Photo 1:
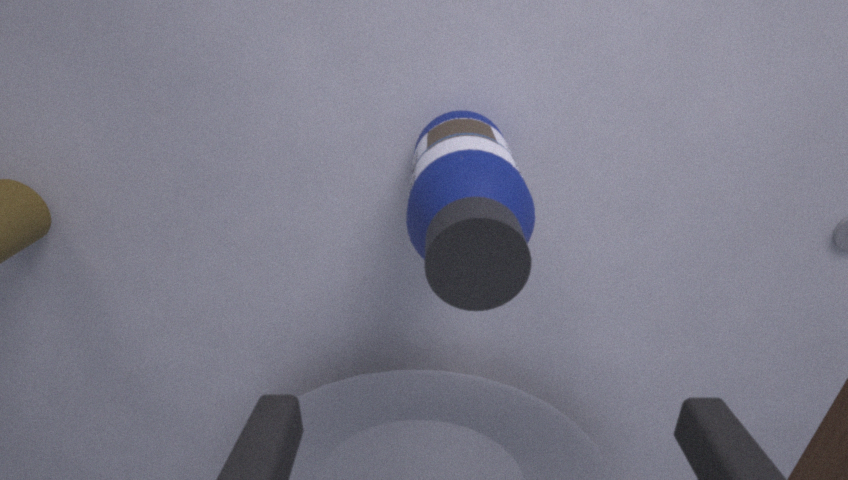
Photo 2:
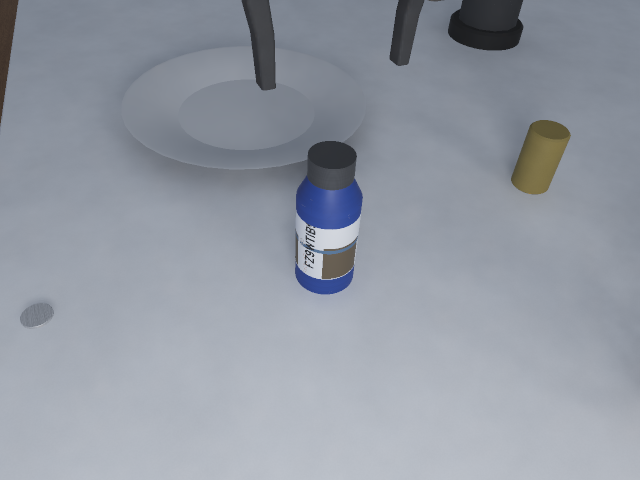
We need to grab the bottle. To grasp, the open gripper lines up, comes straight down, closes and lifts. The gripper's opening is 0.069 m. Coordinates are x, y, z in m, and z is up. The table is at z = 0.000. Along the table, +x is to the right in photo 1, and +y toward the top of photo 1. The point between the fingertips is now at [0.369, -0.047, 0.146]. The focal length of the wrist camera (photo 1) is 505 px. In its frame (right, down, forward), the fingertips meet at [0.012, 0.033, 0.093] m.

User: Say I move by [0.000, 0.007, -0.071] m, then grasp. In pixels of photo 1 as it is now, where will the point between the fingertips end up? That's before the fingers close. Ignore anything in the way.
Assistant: [465, 222]

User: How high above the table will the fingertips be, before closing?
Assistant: 0.075 m

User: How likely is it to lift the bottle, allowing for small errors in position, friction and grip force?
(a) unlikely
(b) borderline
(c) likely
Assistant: c
